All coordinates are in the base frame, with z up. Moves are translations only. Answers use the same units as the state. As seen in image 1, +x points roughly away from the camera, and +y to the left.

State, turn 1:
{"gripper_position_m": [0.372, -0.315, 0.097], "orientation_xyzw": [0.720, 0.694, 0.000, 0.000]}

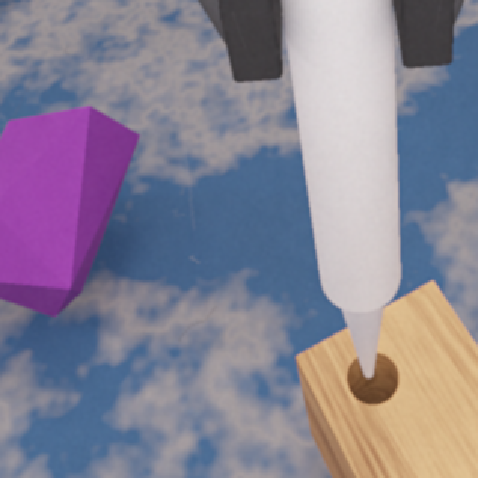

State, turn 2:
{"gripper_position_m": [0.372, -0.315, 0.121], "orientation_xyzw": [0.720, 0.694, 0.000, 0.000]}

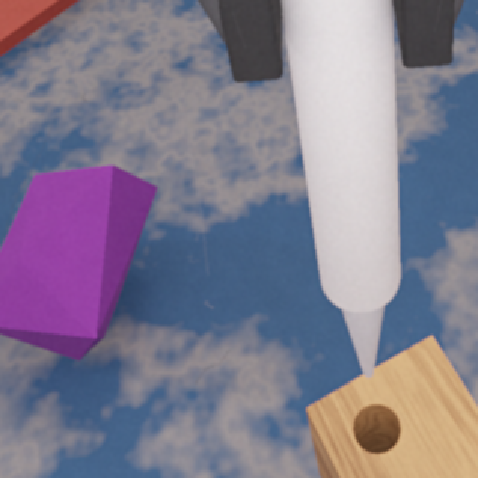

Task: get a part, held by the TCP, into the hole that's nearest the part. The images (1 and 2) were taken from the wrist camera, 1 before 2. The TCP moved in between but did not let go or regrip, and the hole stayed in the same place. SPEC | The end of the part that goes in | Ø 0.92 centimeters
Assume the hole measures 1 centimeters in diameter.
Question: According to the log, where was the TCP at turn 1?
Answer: [0.372, -0.315, 0.097]
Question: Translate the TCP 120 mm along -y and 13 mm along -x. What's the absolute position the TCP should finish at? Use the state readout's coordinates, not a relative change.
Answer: [0.359, -0.435, 0.121]
